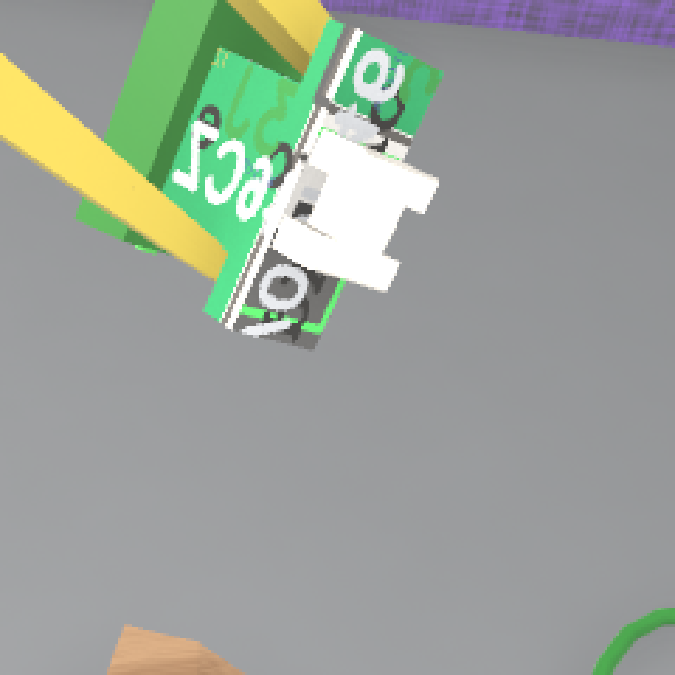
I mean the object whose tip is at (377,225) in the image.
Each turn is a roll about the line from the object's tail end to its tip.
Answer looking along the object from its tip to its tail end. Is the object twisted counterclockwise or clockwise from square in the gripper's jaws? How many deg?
18° counterclockwise
